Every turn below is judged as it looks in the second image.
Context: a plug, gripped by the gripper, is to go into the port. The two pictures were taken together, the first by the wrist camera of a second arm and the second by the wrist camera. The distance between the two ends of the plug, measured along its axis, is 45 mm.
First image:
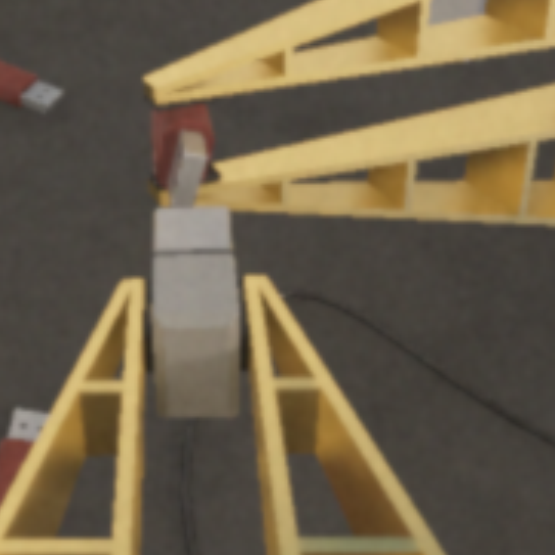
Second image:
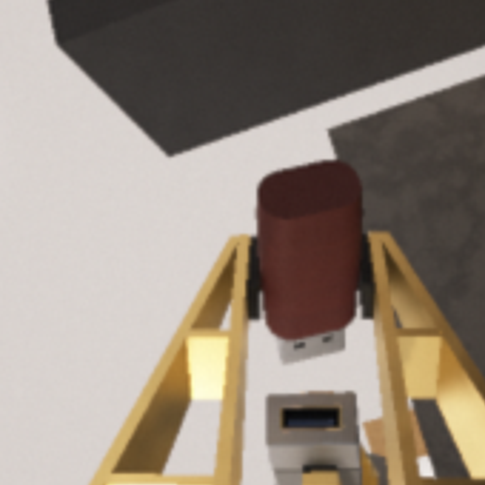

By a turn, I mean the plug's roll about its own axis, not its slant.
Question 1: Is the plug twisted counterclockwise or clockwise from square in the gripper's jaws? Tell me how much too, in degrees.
counterclockwise, 15 deg
